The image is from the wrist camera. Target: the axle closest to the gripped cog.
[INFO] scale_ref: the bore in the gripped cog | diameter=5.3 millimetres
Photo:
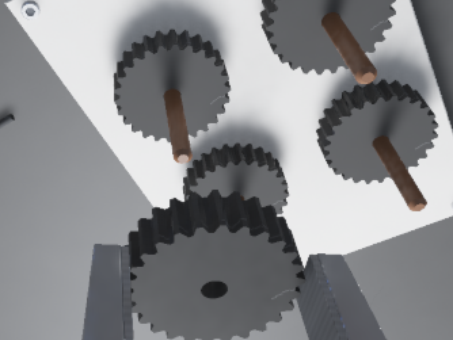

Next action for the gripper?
Shift the gripped cog 2 mm to the left and 6 mm away from the viewer. Then guide it straight on.

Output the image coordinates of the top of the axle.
[183, 158]

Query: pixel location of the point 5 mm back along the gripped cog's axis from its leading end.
[211, 271]

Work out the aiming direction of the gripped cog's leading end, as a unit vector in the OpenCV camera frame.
[0.00, -0.59, 0.81]

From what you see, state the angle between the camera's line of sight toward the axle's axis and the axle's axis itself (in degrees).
39 deg

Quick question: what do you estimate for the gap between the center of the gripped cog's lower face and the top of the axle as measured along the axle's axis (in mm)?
39 mm

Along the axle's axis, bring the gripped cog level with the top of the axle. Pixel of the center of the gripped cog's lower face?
[186, 140]
